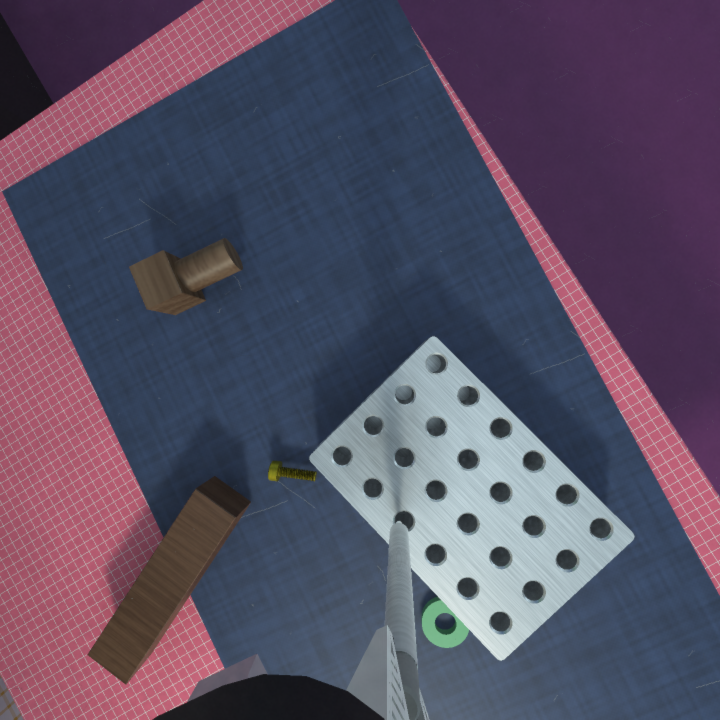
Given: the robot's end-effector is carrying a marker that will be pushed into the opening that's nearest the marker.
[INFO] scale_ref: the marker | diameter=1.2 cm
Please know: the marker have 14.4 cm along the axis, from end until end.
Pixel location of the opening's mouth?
(403, 521)
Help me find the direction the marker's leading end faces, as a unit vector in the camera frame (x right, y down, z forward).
[0.09, 0.08, 0.99]
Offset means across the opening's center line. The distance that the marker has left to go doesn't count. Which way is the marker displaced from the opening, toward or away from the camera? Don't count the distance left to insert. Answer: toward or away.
toward
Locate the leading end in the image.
(398, 520)
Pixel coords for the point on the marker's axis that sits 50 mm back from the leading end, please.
(399, 555)
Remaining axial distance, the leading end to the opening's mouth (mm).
1.3 mm
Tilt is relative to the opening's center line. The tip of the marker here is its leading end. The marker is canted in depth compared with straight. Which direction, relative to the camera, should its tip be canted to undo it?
Toward the camera
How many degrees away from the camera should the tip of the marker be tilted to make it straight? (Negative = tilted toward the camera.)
-3°
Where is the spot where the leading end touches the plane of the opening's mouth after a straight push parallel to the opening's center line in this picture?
(398, 520)
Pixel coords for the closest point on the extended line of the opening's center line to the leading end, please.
(404, 522)
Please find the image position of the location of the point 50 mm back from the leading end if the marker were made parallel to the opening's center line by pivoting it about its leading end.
(400, 561)
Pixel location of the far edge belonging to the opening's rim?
(404, 531)
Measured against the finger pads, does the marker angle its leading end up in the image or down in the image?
down
